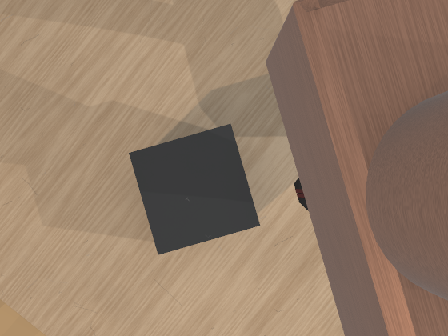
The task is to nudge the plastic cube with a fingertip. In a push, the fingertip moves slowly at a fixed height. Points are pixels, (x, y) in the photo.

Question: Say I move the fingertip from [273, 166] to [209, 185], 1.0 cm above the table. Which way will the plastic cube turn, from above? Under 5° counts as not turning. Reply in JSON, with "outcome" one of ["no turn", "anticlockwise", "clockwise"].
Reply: {"outcome": "no turn"}

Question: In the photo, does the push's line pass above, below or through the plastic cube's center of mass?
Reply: Through it

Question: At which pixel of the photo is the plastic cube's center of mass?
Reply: [195, 189]

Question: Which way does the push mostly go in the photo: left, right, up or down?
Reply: left
